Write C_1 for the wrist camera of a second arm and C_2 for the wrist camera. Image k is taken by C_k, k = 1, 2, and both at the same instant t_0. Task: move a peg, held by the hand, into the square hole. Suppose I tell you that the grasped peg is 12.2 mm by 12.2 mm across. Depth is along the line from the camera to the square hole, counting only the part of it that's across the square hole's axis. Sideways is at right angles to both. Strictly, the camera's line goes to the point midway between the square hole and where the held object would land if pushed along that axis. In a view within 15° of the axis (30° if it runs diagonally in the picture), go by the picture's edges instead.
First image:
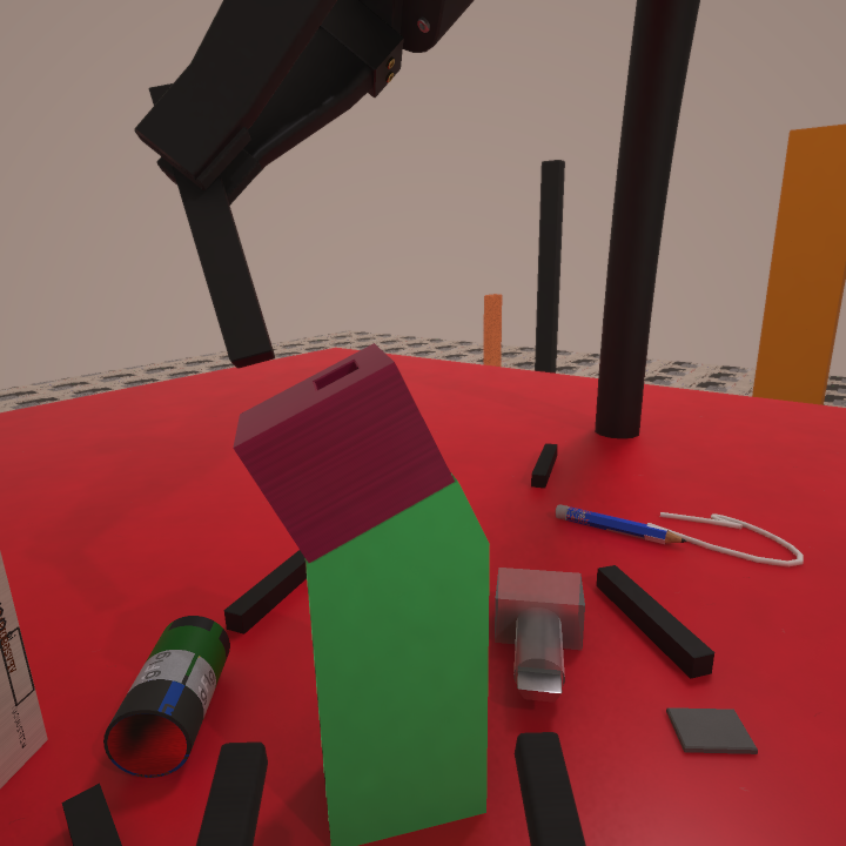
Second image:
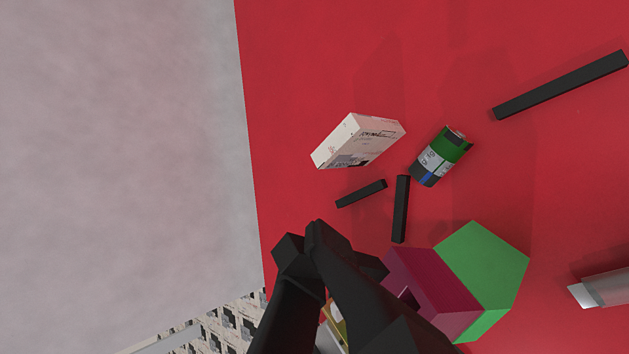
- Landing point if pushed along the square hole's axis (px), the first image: [278, 400]
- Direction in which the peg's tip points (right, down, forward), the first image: [0.29, 0.96, -0.03]
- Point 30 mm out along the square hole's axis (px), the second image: [368, 305]
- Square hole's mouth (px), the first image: [335, 374]
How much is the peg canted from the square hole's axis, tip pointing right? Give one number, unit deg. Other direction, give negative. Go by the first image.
-13
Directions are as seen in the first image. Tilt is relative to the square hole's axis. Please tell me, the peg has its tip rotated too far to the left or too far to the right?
Too far to the left.
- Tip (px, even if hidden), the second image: [378, 271]
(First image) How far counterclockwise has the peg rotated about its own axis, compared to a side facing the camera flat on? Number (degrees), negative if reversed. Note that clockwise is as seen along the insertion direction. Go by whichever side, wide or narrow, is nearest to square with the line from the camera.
-4
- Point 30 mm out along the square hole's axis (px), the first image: [286, 284]
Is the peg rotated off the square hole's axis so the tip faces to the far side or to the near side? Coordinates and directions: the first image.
Near side
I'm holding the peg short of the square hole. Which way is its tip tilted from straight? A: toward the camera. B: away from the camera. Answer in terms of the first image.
A
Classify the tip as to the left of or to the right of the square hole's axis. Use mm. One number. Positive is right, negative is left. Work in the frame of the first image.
-19.2
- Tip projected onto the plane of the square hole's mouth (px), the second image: [395, 271]
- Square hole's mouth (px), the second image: [407, 303]
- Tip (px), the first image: [254, 360]
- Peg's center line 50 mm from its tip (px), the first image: [207, 204]
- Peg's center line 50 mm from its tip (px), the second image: [332, 262]
